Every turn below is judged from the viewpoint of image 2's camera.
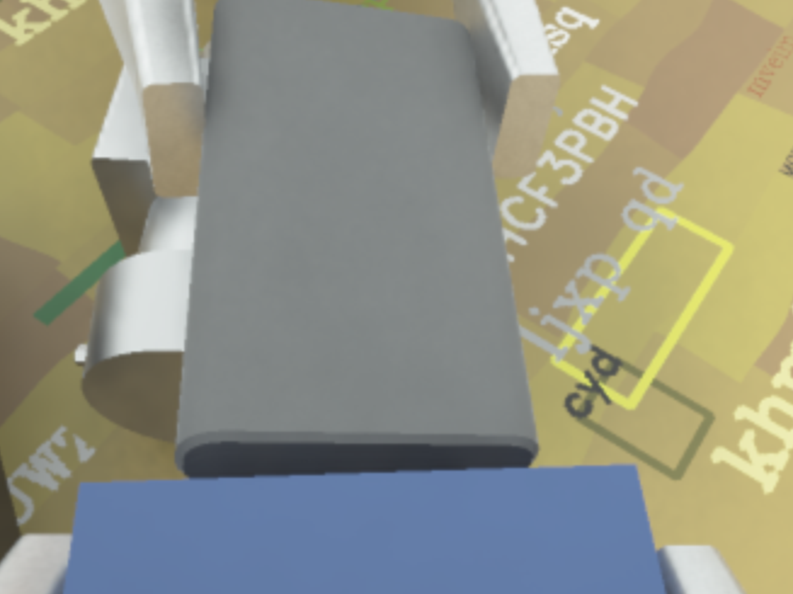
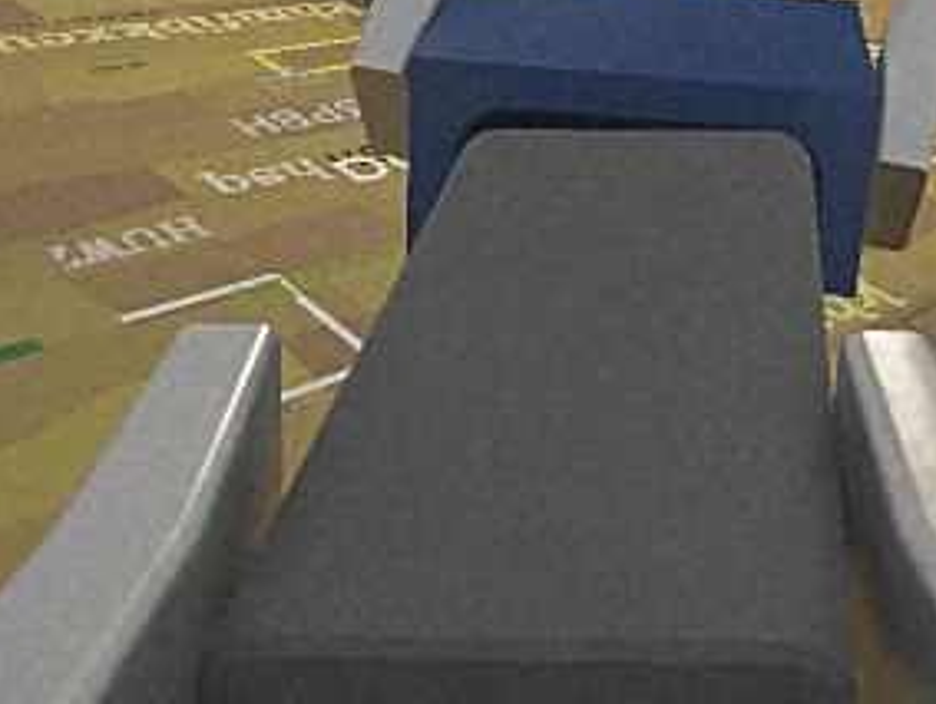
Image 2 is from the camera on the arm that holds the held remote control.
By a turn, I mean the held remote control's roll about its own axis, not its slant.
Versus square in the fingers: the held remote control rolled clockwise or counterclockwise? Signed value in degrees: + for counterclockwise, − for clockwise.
4.7
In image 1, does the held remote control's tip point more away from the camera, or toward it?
Toward
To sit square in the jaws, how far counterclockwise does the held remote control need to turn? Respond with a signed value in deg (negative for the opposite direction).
-4.7
